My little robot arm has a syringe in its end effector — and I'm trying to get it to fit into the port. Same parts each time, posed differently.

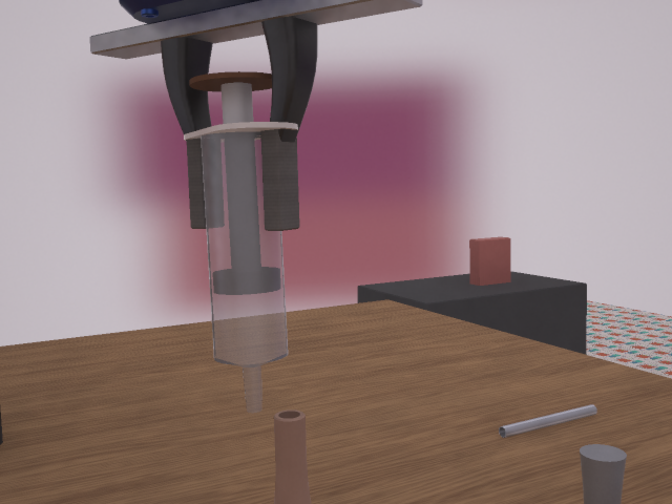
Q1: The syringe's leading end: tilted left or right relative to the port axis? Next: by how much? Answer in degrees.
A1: right, 1 degree
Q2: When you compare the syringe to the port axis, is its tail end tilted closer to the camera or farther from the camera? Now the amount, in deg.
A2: farther, 2 degrees
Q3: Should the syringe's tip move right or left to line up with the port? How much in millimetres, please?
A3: right, 11 mm
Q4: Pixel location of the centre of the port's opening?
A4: (289,414)
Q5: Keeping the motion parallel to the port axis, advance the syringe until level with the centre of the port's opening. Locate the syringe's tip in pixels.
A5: (254,414)
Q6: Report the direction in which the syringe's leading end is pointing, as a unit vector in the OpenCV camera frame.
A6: [0.04, 1.00, 0.08]

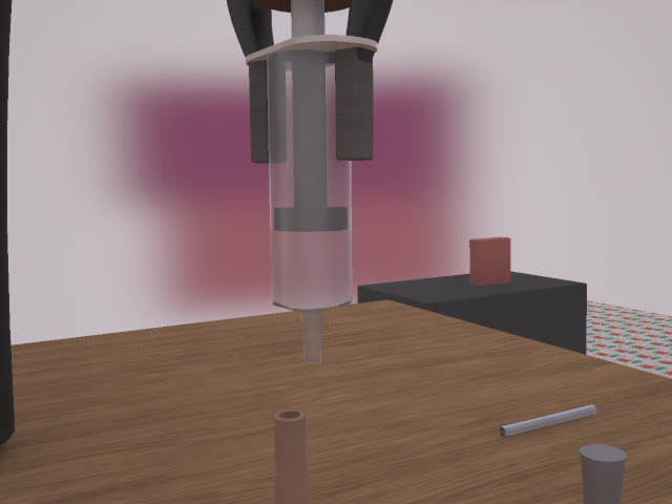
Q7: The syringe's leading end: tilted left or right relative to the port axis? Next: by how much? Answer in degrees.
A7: left, 1 degree
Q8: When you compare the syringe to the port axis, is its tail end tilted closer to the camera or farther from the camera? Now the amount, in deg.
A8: farther, 1 degree
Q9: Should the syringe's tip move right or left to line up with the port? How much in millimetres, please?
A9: left, 7 mm
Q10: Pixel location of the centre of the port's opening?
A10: (289,414)
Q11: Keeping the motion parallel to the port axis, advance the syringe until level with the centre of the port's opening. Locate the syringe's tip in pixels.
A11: (315,431)
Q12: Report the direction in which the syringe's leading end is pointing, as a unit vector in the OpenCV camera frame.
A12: [0.01, 1.00, 0.10]

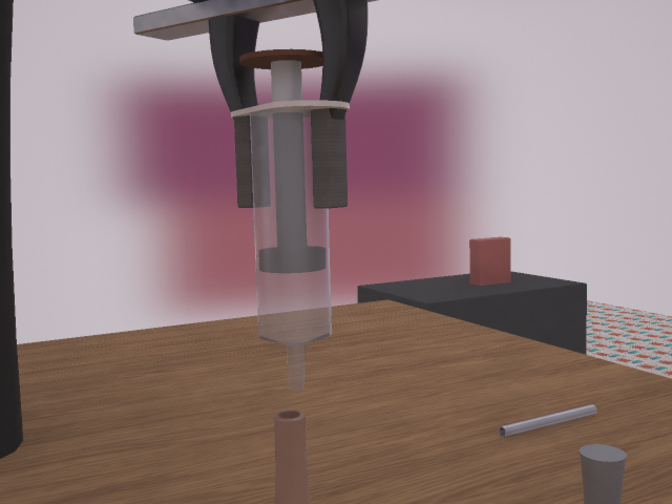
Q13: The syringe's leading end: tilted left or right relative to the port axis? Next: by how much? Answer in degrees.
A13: 0 degrees
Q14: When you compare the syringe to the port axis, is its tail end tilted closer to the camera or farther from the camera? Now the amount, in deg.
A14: 0 degrees
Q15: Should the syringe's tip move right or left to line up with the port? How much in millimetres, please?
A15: left, 3 mm
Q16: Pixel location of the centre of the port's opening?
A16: (289,414)
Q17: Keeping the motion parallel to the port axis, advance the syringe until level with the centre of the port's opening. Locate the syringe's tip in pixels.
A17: (297,410)
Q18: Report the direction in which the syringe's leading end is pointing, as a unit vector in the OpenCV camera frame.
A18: [0.03, 0.99, 0.11]

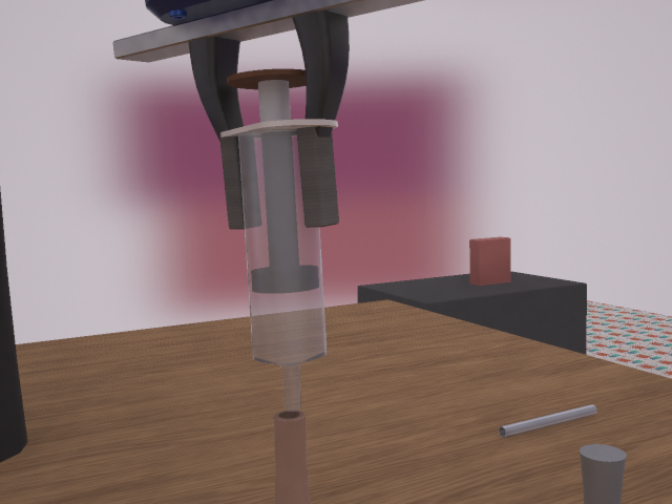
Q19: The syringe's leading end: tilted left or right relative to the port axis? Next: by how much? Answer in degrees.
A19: right, 1 degree
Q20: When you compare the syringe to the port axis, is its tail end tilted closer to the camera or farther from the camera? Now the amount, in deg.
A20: farther, 1 degree
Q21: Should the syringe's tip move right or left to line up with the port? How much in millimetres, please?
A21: left, 1 mm
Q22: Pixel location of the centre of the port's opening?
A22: (289,414)
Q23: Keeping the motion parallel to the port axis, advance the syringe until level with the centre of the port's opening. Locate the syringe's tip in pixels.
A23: (293,414)
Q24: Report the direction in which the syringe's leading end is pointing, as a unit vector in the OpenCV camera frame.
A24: [0.05, 0.99, 0.09]

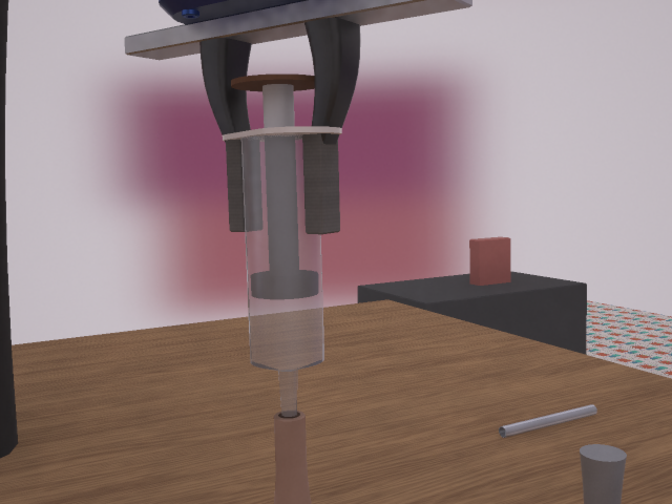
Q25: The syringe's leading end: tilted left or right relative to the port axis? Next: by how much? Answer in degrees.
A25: 0 degrees
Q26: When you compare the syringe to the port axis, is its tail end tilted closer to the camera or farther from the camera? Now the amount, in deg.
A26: 0 degrees
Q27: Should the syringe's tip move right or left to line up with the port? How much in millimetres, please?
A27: 0 mm
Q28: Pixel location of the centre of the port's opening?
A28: (289,414)
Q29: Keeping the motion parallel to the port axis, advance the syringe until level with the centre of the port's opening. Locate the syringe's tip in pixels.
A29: (289,414)
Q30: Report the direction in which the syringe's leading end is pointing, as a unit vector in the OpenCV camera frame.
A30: [0.03, 0.99, 0.11]

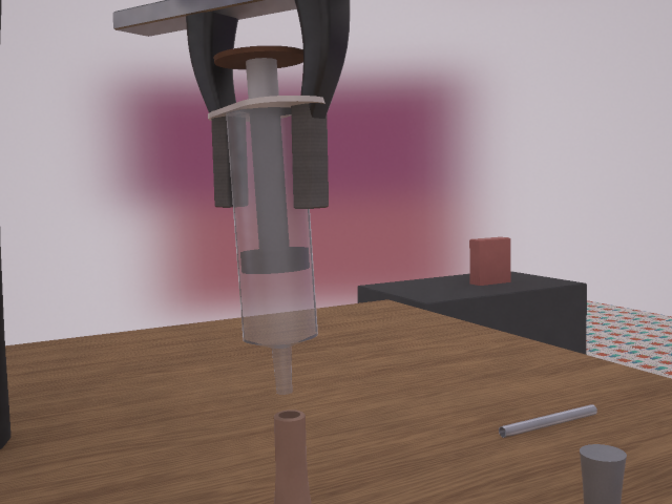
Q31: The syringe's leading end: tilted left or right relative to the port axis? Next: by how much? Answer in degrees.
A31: right, 2 degrees
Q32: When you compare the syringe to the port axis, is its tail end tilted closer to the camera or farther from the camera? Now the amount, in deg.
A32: farther, 2 degrees
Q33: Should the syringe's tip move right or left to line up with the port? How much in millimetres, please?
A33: right, 1 mm
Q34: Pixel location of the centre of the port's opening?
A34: (289,414)
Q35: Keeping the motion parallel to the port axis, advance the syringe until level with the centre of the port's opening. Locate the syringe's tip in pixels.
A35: (285,416)
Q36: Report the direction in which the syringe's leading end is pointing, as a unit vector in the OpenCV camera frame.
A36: [0.06, 0.99, 0.08]
